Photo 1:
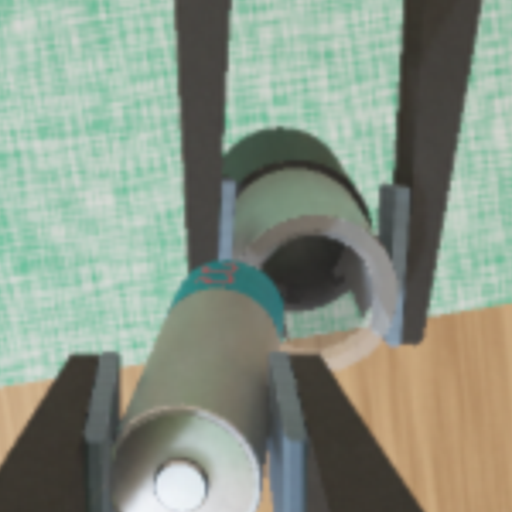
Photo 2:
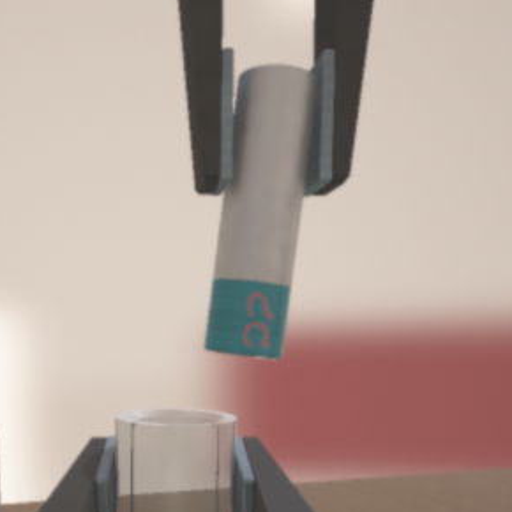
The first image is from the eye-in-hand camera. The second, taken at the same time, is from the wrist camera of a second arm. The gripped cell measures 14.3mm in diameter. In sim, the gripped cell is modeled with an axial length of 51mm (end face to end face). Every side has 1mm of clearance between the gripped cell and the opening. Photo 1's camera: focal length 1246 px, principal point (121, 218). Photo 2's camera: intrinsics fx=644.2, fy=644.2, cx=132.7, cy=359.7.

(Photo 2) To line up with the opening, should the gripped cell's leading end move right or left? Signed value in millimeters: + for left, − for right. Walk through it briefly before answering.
Tip at (242, 355), opening at (175, 416)
Gap along the axis ≈ 11.6 mm
Pushed straight in, it lands at (241, 417)
Its miss has a component of 65.8 px right
Scale that way ≈ 5.43 px/mm
Offset = 65.8 / 5.43 = 12.1 mm
So: 12.1
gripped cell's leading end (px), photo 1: (227, 313)
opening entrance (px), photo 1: (314, 295)
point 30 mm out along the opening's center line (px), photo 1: (340, 370)
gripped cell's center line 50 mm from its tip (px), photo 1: (182, 481)
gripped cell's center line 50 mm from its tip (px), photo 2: (278, 79)
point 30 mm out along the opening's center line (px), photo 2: (177, 254)
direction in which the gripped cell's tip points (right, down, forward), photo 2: [-0.12, 0.99, 0.05]
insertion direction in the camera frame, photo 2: [-0.01, 1.00, 0.06]
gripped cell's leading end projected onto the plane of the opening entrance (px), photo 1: (225, 288)
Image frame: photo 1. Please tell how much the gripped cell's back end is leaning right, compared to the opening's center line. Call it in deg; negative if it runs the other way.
-6
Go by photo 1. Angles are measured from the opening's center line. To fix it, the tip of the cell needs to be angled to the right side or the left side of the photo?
It needs to be angled to the left side.
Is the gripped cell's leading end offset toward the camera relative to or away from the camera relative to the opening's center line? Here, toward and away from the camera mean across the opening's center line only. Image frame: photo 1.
toward
